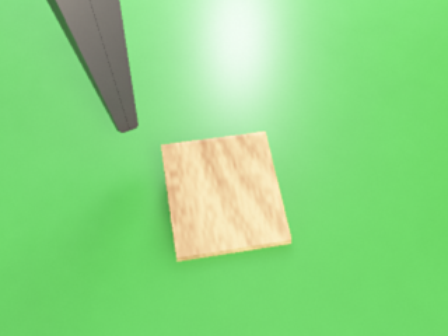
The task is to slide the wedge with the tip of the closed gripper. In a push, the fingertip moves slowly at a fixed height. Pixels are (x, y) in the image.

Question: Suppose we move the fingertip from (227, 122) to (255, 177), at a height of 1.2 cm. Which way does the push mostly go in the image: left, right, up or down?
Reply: down

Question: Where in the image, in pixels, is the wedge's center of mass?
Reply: (221, 186)

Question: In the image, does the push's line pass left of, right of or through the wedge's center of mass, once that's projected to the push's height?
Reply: Right of it

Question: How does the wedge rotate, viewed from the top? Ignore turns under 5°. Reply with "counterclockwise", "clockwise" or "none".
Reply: clockwise
